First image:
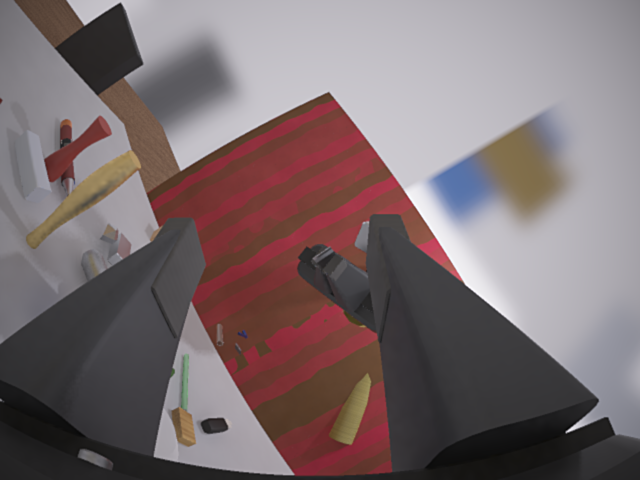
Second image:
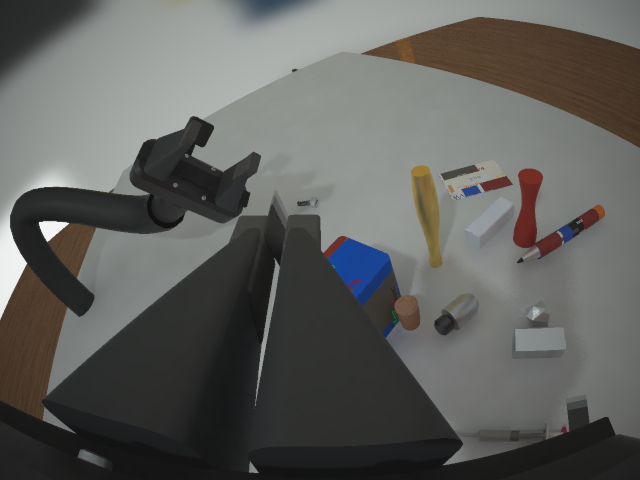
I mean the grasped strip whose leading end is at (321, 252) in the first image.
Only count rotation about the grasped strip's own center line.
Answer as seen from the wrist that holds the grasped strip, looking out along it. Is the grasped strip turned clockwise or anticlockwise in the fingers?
anticlockwise
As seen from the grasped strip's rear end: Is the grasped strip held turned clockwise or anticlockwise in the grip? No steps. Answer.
anticlockwise
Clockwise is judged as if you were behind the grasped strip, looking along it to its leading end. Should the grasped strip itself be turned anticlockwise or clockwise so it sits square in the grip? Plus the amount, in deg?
clockwise, 20°
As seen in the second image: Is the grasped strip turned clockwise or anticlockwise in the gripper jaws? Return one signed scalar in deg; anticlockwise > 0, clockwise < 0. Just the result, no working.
+20
